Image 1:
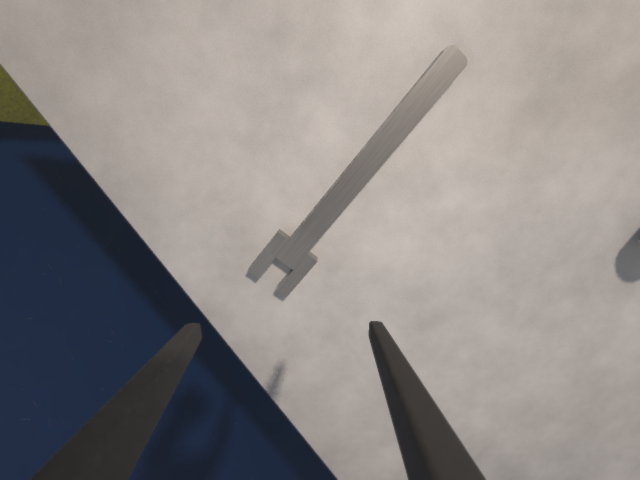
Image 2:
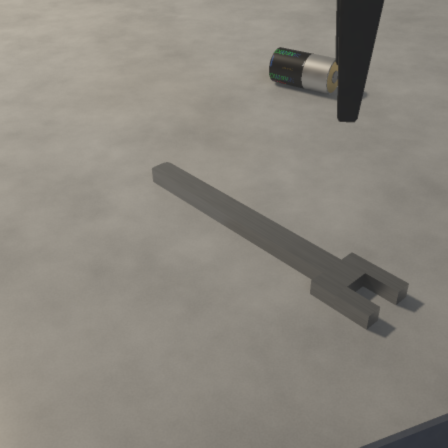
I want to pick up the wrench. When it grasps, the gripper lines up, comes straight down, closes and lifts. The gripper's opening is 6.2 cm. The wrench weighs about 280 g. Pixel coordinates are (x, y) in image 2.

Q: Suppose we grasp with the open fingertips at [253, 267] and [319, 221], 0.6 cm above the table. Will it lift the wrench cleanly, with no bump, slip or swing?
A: Yes.
